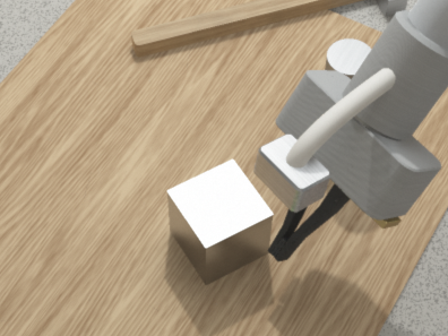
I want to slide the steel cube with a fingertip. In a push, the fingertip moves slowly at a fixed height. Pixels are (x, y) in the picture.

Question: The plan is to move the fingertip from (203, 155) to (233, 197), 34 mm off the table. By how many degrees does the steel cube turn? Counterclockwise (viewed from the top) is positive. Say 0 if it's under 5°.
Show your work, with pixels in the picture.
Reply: In the picture, it goes mostly down.
The center of mass is at (219, 222).
The push's line passes right of the center of mass.
Pushing down, right of the center of mass, turns it clockwise.
Answer: -21
